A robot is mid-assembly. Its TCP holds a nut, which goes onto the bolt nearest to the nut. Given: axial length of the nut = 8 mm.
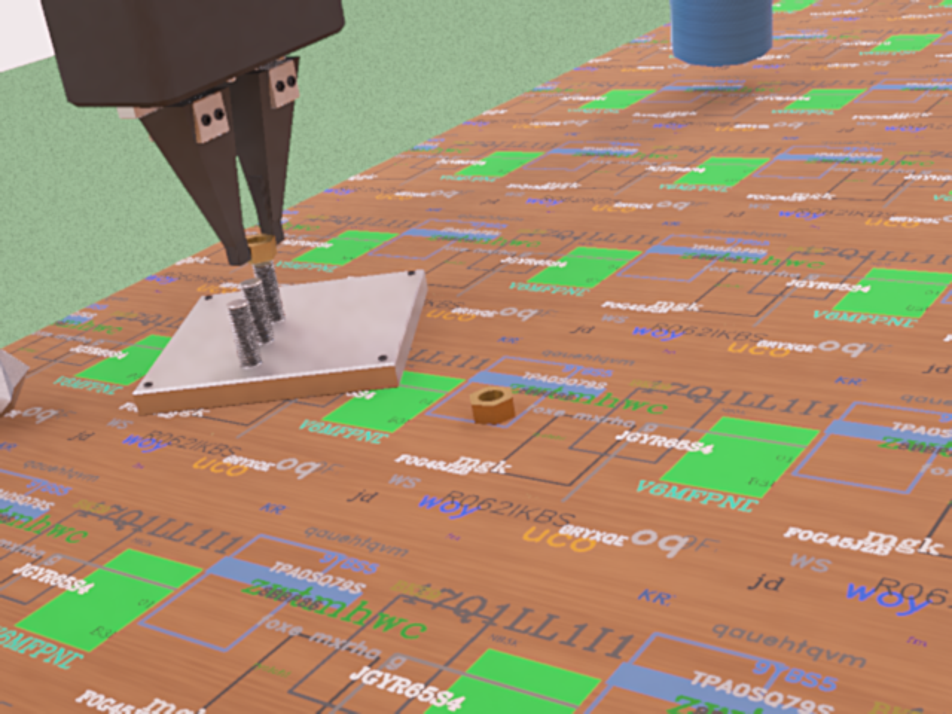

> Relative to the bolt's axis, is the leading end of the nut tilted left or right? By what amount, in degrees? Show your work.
Leading end at (257, 257)
10 mm back along its center line: (254, 236)
If it were straight, that would be at (253, 237)
The difference has a component of 1.5 px right
At about 2.25 px/mm, that's 1.5 / 2.25 = 0.7 mm
Its back end leans asin(0.7 / 10) = 4° that way, so its leading end points left
Answer: 4° left
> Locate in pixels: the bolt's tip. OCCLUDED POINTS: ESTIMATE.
(262, 262)
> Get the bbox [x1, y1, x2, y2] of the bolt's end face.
[252, 258, 272, 266]
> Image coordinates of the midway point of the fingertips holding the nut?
(257, 252)
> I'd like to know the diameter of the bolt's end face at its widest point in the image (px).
21
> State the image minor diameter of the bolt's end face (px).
6
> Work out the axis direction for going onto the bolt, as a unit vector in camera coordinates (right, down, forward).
[0.15, 0.91, 0.38]
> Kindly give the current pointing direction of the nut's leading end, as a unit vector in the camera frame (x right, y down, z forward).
[0.09, 0.92, 0.39]
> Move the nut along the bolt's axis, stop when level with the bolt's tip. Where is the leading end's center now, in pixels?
(258, 262)
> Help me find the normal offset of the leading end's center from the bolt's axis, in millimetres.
2.1
